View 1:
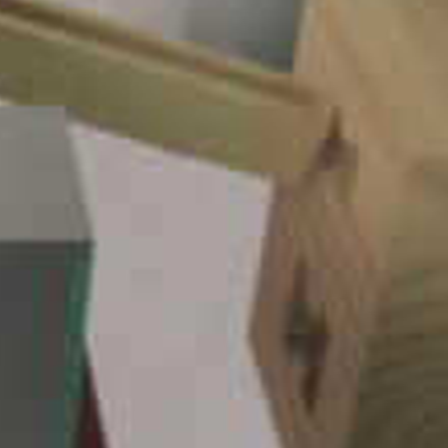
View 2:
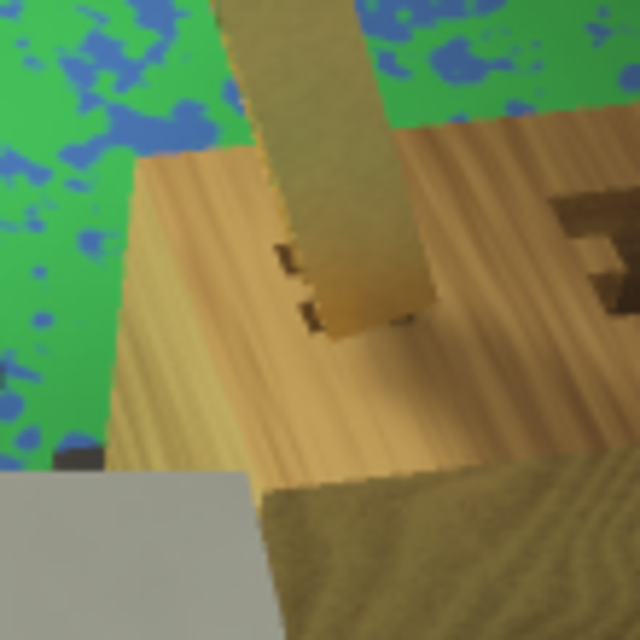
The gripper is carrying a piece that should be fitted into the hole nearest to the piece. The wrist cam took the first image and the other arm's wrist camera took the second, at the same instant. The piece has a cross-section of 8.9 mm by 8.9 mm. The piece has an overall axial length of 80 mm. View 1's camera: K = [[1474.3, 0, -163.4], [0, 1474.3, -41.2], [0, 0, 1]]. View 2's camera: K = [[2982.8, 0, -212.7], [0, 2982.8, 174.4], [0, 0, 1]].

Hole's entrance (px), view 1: [340, 159]
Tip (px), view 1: [302, 134]
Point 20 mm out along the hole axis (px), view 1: [157, 156]
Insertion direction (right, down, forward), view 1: [1.00, 0.01, -0.02]
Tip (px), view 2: [367, 287]
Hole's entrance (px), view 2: [353, 282]
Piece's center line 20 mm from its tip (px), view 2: [312, 106]
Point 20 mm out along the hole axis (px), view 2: [387, 88]
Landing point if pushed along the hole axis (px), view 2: [362, 317]
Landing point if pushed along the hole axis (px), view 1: [331, 135]
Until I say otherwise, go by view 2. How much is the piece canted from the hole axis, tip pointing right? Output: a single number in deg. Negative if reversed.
18
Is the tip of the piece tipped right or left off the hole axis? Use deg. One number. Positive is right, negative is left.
18
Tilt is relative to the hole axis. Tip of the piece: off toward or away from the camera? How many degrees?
Away, 7°
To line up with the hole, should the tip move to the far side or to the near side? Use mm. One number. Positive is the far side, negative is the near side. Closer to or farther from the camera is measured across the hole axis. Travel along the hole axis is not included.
3.7
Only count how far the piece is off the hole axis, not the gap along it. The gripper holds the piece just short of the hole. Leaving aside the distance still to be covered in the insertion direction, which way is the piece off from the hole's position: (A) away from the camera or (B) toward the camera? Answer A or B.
B
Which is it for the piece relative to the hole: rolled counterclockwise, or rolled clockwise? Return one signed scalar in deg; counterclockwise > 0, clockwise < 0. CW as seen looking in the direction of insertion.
0
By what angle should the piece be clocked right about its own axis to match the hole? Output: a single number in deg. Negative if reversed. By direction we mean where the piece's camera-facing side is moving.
0
